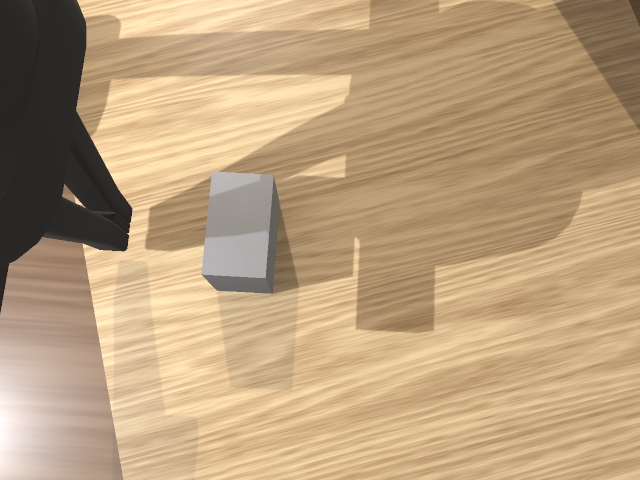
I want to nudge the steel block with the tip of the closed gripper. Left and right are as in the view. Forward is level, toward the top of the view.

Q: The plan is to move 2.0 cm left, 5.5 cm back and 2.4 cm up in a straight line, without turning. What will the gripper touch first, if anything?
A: Nothing
